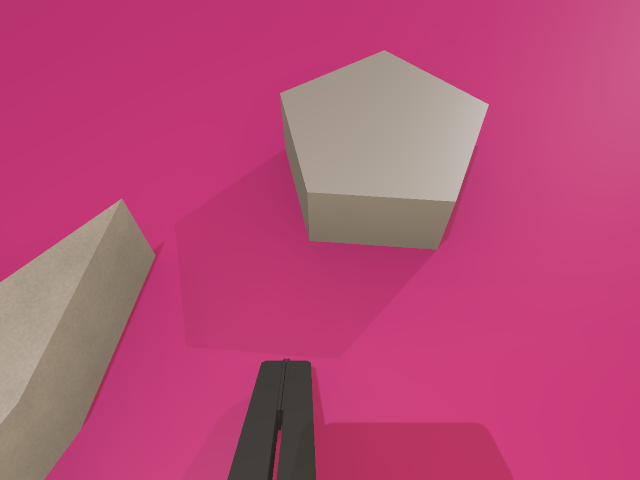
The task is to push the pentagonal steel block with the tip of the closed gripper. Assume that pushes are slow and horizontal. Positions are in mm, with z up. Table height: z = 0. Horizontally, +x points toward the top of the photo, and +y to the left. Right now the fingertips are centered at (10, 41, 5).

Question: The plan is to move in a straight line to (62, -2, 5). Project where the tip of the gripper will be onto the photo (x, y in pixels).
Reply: (424, 209)

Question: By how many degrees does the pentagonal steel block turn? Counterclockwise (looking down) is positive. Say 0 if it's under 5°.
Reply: 19

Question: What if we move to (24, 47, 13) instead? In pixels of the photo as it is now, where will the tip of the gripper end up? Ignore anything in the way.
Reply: (265, 308)

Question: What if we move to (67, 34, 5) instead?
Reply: (313, 197)

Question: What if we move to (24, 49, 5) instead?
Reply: (259, 320)
